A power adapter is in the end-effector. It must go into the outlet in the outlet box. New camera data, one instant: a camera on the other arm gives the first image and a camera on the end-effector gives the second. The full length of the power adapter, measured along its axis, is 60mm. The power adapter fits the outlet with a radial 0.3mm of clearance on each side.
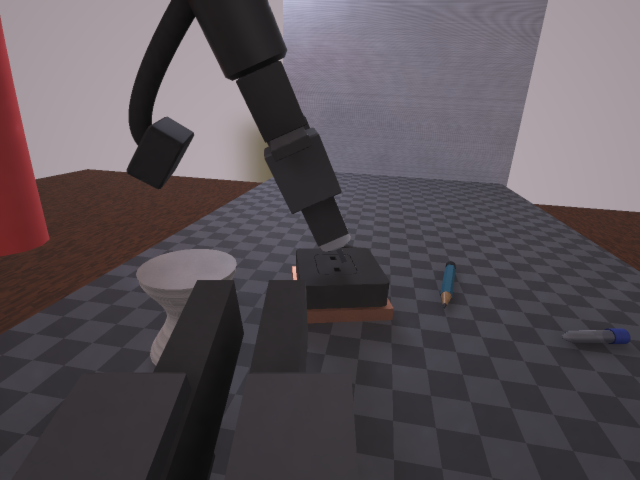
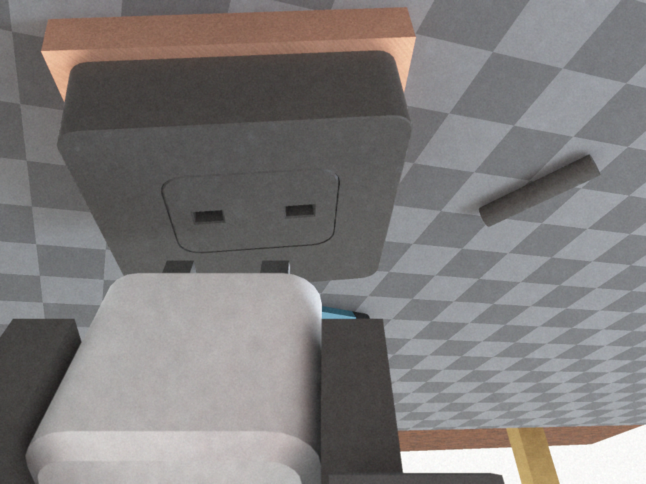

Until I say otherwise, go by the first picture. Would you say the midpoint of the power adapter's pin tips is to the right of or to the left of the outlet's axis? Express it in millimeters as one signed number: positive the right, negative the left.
4
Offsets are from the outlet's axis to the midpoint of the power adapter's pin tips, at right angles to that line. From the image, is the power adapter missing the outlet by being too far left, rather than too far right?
No
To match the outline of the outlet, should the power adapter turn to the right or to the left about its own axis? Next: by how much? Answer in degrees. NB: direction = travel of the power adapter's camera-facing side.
left, 1.0°
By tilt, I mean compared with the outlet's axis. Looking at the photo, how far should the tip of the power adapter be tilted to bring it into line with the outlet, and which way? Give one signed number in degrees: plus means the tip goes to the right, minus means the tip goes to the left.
-23.1°
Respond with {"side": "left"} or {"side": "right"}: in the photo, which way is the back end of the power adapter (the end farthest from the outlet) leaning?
{"side": "left"}
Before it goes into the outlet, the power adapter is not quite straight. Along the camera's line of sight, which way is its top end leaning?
Toward the camera
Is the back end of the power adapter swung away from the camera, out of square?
No
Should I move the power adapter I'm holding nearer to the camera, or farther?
I should move it farther.
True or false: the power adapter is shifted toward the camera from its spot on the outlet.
True
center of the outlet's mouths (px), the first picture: (335, 263)
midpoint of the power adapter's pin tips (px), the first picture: (340, 253)
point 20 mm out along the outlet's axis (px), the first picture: (336, 241)
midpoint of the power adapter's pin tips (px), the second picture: (229, 266)
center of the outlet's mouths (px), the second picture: (254, 214)
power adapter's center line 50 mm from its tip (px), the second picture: (186, 445)
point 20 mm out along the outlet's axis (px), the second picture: (258, 287)
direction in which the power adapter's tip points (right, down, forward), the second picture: [0.00, -0.54, 0.84]
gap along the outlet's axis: 12 mm
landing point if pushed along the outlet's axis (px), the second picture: (228, 223)
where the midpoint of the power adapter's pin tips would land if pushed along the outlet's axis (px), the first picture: (339, 267)
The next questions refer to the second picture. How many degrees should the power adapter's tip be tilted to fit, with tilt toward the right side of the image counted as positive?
-8.0°
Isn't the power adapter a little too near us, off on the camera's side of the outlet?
No
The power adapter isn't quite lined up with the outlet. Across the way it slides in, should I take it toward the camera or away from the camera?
toward
